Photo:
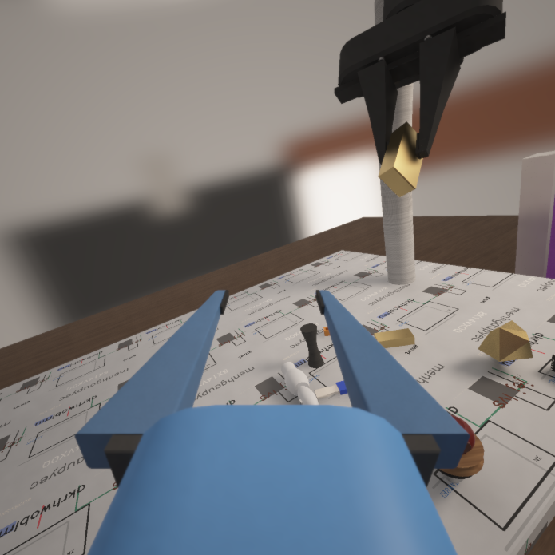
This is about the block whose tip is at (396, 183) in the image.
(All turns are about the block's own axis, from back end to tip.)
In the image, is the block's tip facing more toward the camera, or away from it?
Toward

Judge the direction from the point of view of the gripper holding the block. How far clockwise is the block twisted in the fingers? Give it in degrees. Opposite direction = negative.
25
